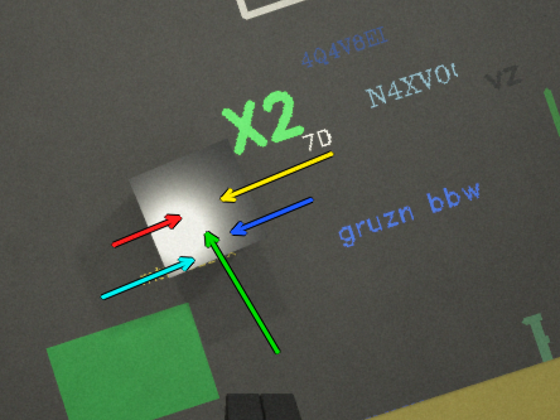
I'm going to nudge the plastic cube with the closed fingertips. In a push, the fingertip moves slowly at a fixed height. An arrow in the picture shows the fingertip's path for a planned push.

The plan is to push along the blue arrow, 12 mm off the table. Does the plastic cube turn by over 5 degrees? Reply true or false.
true
